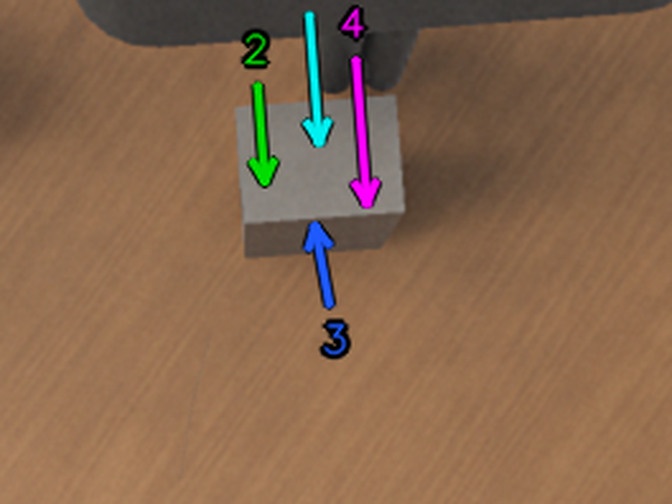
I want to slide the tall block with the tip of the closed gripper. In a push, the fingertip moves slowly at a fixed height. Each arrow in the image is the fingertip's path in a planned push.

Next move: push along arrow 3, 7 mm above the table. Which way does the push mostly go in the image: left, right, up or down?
up

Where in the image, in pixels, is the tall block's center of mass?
(314, 183)

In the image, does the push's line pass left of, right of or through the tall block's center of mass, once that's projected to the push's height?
Through it

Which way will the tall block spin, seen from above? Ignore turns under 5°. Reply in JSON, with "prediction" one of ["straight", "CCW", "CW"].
{"prediction": "straight"}
